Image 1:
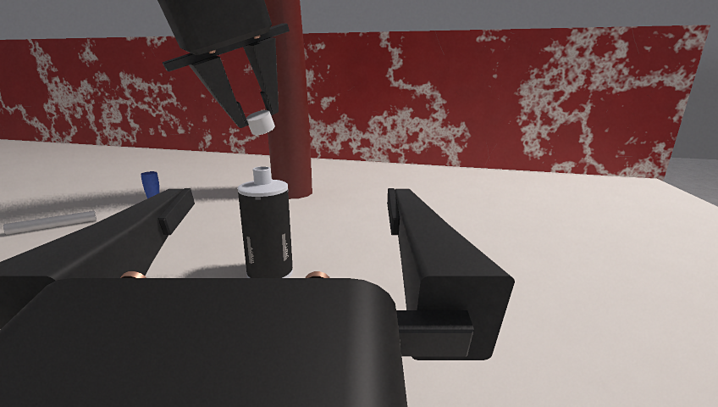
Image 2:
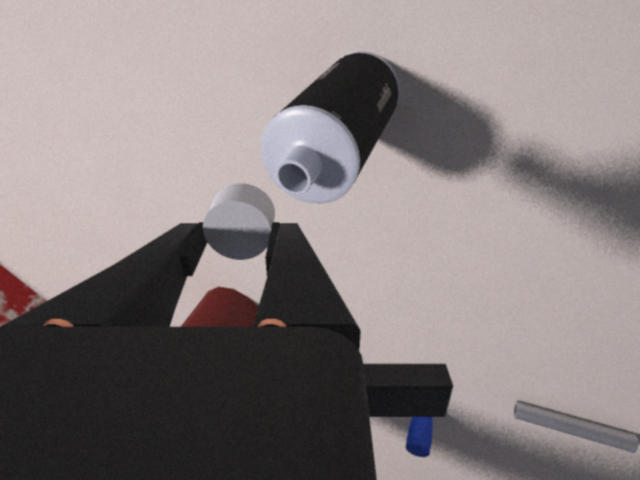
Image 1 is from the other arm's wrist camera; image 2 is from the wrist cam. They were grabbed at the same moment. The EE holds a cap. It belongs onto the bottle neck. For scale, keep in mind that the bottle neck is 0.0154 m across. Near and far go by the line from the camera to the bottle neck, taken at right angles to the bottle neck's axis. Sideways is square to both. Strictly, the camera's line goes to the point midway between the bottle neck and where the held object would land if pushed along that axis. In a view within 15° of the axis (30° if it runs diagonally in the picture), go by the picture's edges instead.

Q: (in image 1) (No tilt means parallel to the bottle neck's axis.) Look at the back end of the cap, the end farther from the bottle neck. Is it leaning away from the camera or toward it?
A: Toward it

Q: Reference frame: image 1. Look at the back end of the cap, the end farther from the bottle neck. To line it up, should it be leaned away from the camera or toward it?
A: Away

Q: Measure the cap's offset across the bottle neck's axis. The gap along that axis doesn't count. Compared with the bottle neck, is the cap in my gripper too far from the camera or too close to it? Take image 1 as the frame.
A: It's too close to the camera.

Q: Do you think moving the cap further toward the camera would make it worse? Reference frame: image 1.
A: Yes

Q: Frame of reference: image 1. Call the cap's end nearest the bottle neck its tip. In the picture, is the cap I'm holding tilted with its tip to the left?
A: No
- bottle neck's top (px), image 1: [261, 168]
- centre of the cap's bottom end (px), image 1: [263, 129]
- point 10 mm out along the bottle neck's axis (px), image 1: [260, 157]
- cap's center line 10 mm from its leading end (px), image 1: [259, 118]
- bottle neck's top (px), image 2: [292, 178]
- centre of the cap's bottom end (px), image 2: [244, 211]
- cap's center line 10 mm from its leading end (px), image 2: [238, 226]
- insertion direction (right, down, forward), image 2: [0.33, -0.59, 0.73]
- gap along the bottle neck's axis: 35 mm
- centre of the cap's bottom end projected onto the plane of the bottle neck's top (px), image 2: [286, 163]
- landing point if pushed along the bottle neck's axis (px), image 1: [266, 169]

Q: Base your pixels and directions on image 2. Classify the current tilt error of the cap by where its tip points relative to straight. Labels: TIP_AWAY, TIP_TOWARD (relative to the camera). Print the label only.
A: TIP_AWAY

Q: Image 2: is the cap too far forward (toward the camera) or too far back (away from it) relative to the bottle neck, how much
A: too far forward, 3 mm
